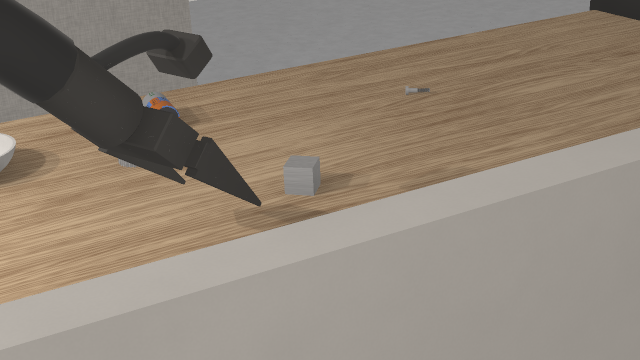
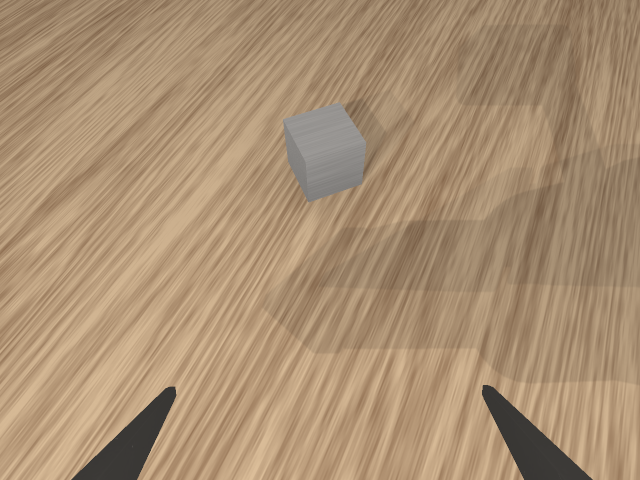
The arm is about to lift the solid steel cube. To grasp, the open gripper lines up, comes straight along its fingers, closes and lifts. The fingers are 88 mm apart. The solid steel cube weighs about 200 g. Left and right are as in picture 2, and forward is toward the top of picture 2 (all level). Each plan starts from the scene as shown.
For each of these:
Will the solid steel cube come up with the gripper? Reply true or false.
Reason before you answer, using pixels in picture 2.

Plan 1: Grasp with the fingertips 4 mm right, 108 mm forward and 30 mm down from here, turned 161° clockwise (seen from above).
Open fingertips: (247, 197) and (416, 150)
Their height above the table: 12 mm
Way in: clear.
The fingers overlap it by 27 mm from their tips.
Width at the pads: 30 mm
Once gripped, the pads press on it head-on.
Weight: about 200 g
Center of mass: (323, 153)
The pads can hold that.
Answer: true

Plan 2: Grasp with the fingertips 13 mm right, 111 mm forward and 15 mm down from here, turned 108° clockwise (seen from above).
Open fingertips: (324, 219) and (376, 84)
Their height above the table: 28 mm
Way in: clear.
The fingers overlap it by 5 mm from their tips.
They meet a corner or a slope.
That's too steep for friction to hold.
Answer: false
